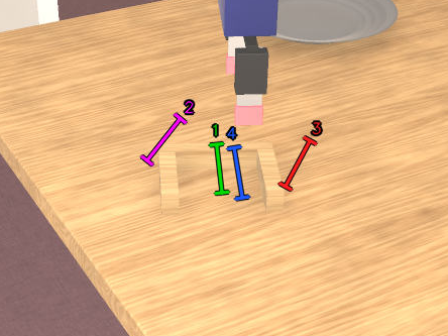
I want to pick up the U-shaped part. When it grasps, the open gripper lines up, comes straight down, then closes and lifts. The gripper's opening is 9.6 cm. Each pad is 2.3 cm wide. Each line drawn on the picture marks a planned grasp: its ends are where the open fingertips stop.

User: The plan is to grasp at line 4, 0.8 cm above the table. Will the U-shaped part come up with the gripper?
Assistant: Yes.
